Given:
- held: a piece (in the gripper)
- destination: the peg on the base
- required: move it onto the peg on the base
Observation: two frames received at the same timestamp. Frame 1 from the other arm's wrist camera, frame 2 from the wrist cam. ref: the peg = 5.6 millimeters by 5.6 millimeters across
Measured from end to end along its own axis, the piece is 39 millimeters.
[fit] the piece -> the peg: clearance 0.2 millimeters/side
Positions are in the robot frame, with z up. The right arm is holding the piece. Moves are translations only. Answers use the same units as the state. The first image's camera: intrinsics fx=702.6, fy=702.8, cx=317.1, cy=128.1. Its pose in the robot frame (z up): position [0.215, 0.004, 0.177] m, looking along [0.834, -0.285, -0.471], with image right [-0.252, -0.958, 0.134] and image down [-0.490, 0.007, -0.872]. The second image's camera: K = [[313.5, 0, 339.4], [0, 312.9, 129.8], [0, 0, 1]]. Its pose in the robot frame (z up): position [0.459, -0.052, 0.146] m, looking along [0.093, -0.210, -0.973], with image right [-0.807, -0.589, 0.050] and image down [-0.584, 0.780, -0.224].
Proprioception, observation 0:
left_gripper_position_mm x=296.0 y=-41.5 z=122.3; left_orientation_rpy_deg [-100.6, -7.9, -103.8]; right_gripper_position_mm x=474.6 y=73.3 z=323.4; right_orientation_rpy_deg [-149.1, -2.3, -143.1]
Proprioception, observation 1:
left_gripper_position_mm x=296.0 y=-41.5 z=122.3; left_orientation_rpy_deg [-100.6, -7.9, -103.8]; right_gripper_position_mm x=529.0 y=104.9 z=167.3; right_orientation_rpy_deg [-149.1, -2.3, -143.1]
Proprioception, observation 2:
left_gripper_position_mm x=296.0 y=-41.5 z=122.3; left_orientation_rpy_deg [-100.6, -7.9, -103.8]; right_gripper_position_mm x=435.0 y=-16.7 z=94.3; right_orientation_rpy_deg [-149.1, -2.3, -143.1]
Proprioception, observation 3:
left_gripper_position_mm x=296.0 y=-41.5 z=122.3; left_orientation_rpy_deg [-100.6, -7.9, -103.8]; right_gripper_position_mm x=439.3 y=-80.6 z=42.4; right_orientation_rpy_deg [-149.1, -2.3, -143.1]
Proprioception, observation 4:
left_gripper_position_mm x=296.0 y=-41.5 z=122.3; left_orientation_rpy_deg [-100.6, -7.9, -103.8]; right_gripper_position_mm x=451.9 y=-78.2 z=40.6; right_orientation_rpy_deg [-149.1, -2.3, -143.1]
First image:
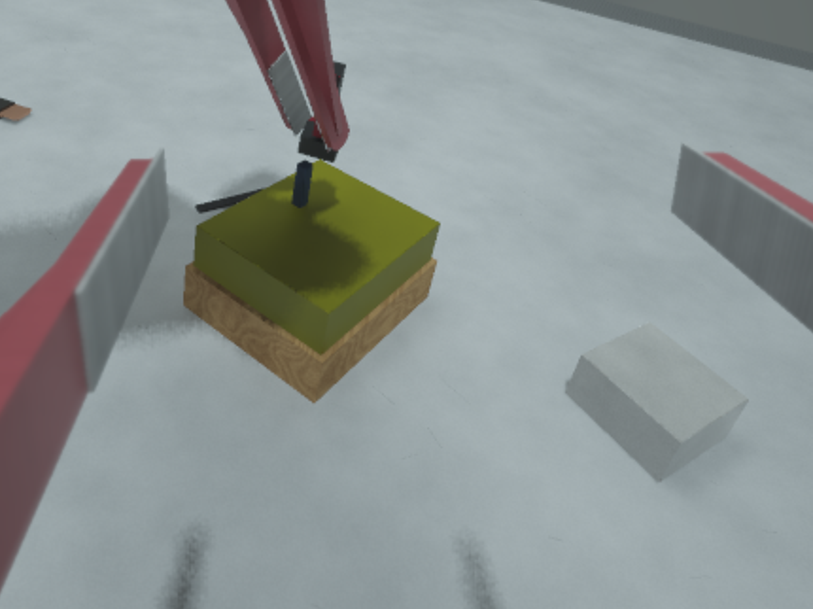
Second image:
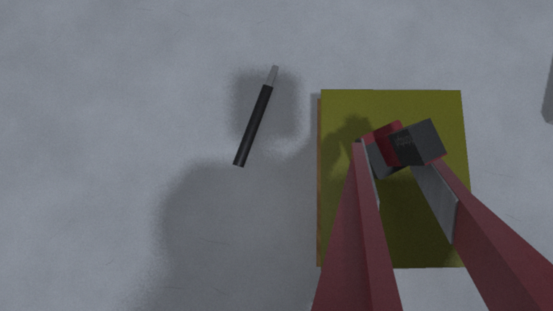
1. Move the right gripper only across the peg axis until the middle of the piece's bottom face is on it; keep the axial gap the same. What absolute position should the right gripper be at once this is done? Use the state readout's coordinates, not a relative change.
x=453.3 y=-73.4 z=40.6
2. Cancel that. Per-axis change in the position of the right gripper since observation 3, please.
x=12.6 y=2.4 z=-1.8
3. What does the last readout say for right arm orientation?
[-149.1, -2.3, -143.1]
